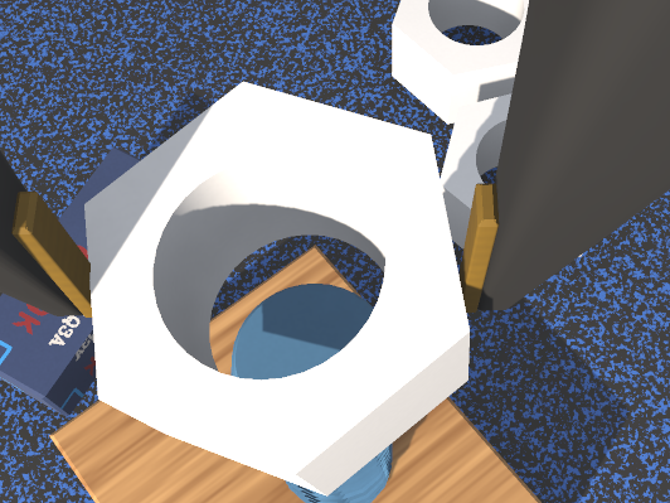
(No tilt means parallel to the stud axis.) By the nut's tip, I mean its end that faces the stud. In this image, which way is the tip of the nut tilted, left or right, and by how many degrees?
Right, 6 degrees

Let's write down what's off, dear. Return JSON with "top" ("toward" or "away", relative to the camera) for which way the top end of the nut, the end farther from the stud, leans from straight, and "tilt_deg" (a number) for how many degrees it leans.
{"top": "toward", "tilt_deg": 3}

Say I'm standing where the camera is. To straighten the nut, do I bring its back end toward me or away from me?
Away
